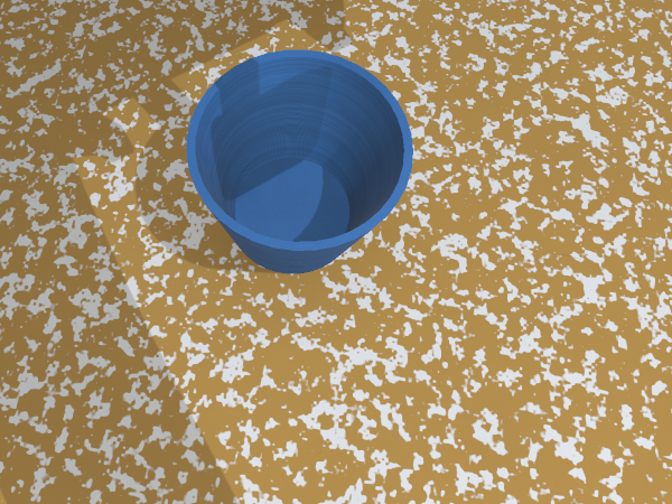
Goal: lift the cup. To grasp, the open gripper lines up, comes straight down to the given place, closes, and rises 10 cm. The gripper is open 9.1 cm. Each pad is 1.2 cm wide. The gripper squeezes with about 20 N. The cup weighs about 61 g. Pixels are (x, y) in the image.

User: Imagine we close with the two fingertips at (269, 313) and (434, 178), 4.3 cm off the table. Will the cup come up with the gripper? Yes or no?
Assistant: No
